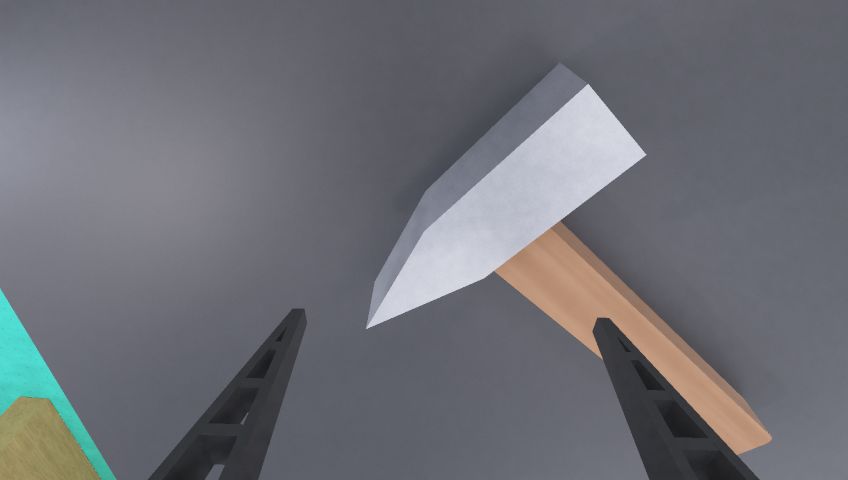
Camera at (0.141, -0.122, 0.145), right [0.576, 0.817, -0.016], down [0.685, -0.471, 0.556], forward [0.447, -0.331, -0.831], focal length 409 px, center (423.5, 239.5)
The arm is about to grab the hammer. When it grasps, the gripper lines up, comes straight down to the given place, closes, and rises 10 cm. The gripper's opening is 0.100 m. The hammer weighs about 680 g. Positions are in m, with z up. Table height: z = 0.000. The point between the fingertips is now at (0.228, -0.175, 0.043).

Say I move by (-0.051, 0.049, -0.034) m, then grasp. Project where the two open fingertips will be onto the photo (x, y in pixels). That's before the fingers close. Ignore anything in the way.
(331, 81) and (644, 90)

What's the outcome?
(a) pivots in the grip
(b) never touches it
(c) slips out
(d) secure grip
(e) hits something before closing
c
